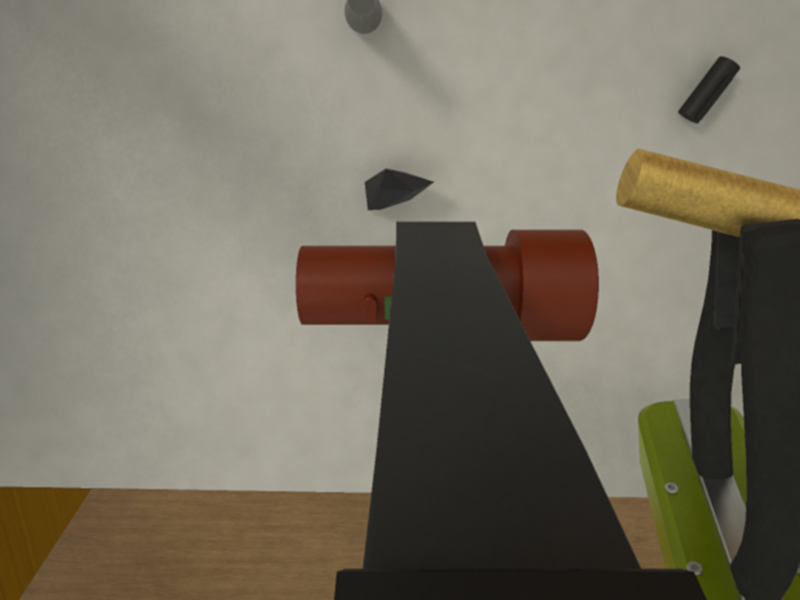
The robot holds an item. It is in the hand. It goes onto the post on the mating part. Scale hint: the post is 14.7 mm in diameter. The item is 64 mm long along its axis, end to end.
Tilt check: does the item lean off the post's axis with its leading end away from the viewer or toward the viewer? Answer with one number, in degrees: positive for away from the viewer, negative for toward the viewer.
5

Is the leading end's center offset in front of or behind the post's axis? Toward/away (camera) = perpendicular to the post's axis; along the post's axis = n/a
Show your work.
Leading end at (579, 285), post at (628, 177)
Gap along the axis ≈ 8.6 mm
Pushed straight on, it lands at (616, 294)
Its miss has a component of 25.6 px toward the viewer
Scale that way ≈ 1.34 px/mm
Offset = 25.6 / 1.34 = 19.1 mm
Answer: in front

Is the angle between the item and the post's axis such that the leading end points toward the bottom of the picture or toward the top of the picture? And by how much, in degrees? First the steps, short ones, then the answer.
Leading end at (579, 285)
50 mm back along its center line: (363, 285)
If it were straight, that would be at (370, 230)
The difference has a component of 52.2 px toward the bottom of the picture
At about 4.27 px/mm, that's 52.2 / 4.27 = 12.2 mm
Its back end leans asin(12.2 / 50) = 14° that way, so its leading end points toward the top of the picture
Answer: up, 14°

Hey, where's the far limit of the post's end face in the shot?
(619, 178)

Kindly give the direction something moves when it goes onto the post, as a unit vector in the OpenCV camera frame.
[0.97, 0.26, -0.02]

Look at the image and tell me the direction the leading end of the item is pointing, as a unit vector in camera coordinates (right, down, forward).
[1.00, 0.00, 0.00]

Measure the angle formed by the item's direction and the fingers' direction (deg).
90°
